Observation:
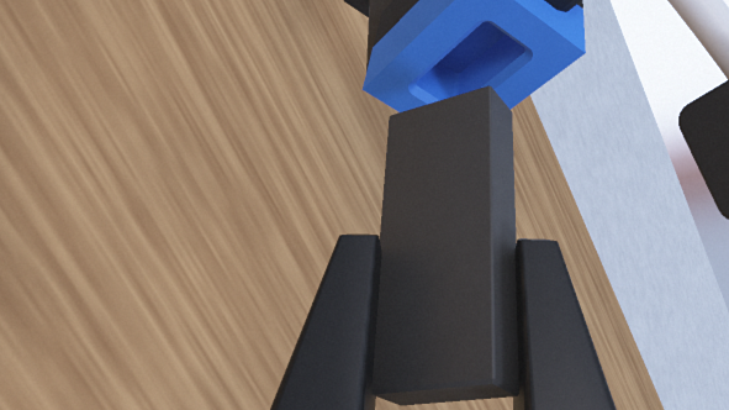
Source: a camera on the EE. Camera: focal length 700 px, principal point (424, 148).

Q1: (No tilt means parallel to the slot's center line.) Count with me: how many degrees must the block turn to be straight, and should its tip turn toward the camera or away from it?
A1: 9.9 degrees, away from the camera.
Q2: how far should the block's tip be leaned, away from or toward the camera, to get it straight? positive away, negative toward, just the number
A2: +9.9°
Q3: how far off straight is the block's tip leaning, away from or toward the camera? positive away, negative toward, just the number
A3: -9.9°
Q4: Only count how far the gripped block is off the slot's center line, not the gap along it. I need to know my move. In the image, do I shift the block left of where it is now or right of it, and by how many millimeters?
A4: Right of it, 2 mm
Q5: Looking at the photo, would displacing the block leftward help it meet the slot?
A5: No
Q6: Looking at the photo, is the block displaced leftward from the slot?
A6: Yes
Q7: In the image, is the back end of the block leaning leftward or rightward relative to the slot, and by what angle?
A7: Rightward, 4.9°
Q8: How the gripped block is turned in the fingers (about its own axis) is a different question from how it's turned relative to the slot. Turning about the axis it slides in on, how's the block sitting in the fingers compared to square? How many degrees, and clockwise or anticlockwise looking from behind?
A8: 29.1 degrees anticlockwise
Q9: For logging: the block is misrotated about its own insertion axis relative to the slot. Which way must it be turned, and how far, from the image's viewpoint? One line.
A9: counterclockwise 23.3 degrees
